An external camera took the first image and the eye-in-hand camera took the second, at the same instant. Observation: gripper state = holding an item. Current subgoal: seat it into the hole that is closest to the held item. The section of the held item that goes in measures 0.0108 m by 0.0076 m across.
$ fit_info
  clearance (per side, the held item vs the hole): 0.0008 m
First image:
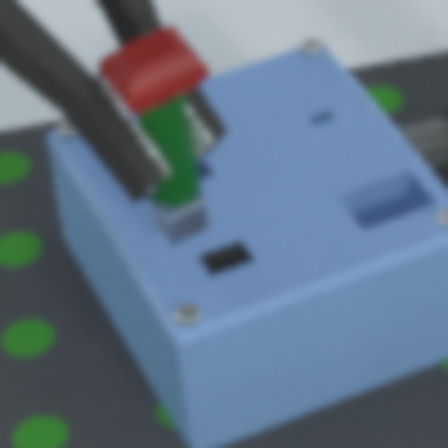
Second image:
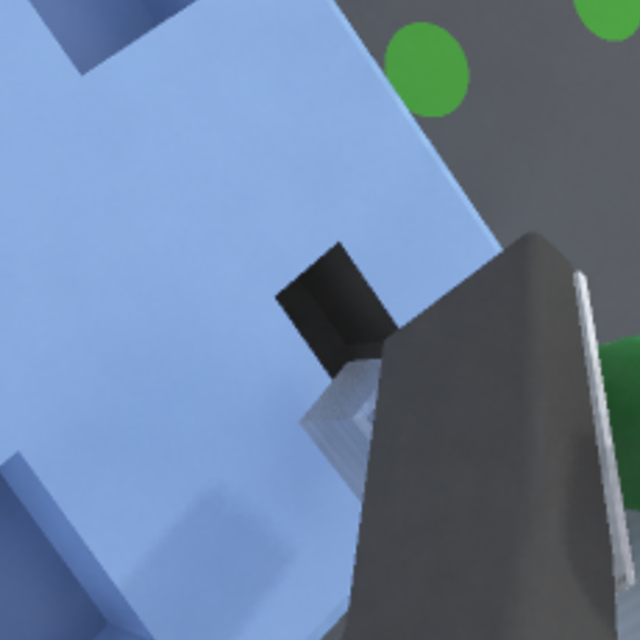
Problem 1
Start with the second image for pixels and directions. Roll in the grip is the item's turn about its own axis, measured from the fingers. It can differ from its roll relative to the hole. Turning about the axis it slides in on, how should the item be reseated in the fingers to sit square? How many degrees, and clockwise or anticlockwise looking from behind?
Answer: 12 degrees anticlockwise
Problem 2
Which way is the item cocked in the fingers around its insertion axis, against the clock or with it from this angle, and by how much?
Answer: With the clock, 12°
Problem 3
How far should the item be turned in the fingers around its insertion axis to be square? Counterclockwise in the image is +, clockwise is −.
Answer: 12°
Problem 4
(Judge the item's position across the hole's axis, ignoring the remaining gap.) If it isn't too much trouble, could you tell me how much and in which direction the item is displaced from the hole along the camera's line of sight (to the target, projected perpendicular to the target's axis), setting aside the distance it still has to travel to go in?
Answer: 2.6 mm toward the camera
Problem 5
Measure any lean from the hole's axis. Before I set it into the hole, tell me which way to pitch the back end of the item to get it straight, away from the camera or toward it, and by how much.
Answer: Toward the camera by 8°
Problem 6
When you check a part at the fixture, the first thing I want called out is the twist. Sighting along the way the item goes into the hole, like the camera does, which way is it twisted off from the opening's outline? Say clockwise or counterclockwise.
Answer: counterclockwise
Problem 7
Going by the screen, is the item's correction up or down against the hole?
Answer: The correction is up on the screen.
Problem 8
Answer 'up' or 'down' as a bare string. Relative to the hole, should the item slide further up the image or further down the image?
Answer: up
